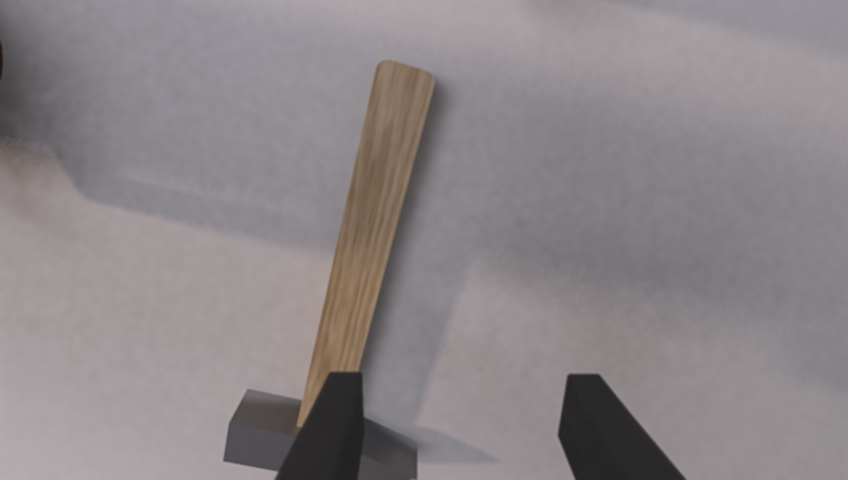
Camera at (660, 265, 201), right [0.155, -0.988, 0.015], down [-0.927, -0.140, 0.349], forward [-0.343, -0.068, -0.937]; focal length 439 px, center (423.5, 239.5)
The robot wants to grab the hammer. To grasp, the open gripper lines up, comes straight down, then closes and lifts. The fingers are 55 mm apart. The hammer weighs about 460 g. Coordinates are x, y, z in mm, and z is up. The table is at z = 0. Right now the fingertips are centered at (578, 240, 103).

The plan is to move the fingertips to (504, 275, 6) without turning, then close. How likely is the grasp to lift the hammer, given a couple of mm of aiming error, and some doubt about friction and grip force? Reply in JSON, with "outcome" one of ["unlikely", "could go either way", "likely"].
{"outcome": "could go either way"}

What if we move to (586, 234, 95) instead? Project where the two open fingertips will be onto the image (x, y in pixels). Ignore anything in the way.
(388, 364) and (579, 366)

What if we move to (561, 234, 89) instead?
(380, 418) and (552, 419)

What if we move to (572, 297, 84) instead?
(185, 355) and (363, 356)

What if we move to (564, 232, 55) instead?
(392, 349) and (533, 350)

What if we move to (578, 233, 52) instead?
(396, 313) and (537, 315)

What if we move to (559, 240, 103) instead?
(356, 457) and (545, 457)
